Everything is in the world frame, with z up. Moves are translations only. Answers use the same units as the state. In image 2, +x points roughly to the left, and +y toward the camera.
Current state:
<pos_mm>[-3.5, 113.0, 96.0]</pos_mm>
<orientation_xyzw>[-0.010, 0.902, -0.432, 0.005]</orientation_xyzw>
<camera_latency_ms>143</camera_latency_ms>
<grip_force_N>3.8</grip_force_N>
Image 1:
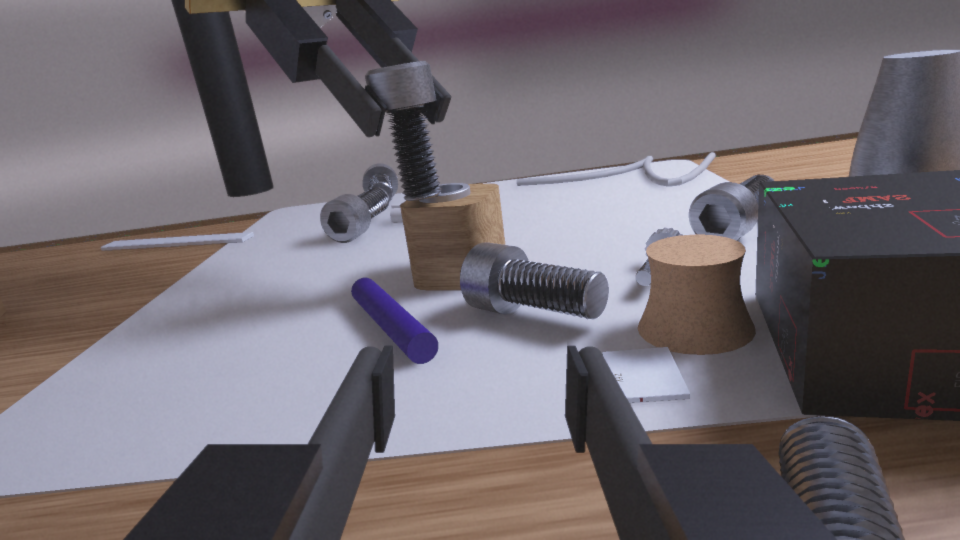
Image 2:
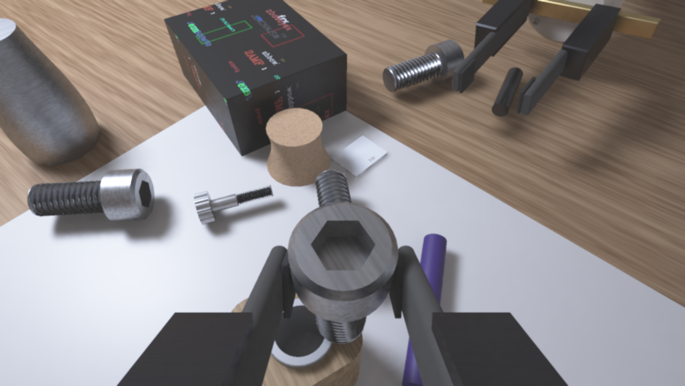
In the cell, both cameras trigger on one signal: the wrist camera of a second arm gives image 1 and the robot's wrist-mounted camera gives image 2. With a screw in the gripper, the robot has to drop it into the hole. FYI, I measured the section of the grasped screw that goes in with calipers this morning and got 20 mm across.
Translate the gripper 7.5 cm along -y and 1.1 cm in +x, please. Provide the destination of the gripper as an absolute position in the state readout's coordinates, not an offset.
[7.5, 38.0, 96.0]

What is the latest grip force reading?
3.8 N

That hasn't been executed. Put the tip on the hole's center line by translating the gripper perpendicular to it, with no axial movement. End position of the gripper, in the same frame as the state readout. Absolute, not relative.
[12.6, 117.2, 96.0]
